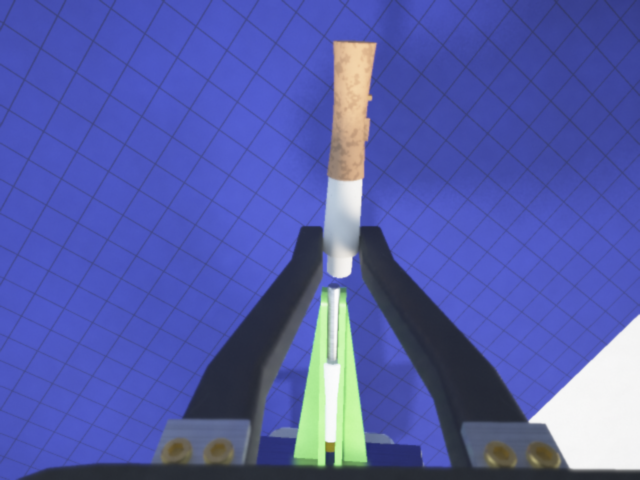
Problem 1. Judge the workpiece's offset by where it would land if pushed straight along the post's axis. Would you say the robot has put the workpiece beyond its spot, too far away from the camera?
No
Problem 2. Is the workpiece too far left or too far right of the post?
right
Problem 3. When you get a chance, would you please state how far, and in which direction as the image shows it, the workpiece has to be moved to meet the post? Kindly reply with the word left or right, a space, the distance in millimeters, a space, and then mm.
left 2.0 mm
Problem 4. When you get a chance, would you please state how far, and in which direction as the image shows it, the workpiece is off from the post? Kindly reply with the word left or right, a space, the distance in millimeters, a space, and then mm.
right 2.0 mm
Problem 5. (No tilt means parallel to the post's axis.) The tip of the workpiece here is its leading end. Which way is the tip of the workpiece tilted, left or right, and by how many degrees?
Left, 2.0 degrees
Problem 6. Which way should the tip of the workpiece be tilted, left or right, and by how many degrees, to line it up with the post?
Right, 2.0 degrees
